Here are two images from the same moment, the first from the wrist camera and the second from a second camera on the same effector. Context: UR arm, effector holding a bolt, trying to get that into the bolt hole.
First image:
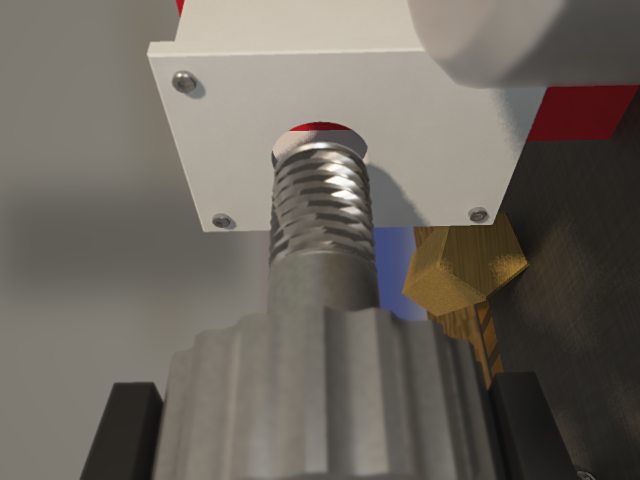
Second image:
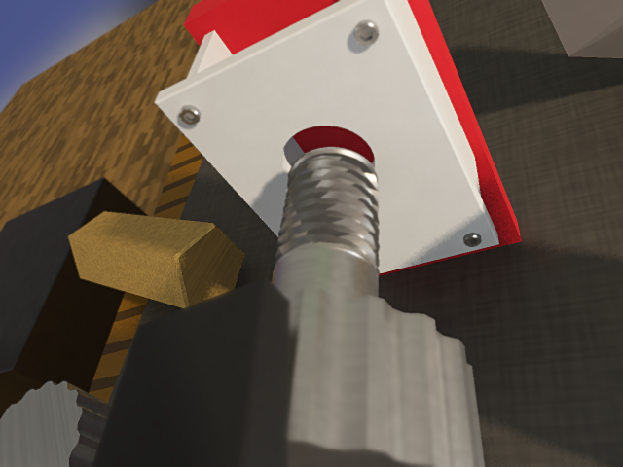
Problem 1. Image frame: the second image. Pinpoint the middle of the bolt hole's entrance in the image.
(327, 163)
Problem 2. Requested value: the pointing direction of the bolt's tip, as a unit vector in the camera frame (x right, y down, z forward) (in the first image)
[-0.02, -0.80, 0.60]
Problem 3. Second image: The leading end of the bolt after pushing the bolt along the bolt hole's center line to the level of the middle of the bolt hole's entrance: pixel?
(335, 160)
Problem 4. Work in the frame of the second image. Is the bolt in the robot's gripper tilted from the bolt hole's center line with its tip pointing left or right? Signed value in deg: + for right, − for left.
-0.5
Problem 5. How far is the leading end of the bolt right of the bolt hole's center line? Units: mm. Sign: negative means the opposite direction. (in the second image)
2
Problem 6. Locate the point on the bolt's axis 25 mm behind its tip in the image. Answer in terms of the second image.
(326, 272)
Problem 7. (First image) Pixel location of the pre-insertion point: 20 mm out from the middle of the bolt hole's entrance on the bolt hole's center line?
(322, 232)
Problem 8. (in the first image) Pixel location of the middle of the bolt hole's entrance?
(320, 159)
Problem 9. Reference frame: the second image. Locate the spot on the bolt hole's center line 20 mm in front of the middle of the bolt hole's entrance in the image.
(320, 229)
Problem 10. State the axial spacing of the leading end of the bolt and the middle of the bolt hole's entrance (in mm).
6
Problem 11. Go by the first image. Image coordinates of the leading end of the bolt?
(320, 174)
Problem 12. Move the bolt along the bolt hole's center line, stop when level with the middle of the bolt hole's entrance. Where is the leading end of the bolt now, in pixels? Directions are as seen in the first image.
(320, 153)
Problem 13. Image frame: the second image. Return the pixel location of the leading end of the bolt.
(333, 179)
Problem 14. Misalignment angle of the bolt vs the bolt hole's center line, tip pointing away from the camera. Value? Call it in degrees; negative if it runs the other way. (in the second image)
0.6
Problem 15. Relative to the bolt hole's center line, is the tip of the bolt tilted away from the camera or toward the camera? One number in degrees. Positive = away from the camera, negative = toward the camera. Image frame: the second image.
0.6
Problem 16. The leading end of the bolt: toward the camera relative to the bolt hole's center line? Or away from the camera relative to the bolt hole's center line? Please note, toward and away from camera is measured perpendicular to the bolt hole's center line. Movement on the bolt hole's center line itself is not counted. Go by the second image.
Toward
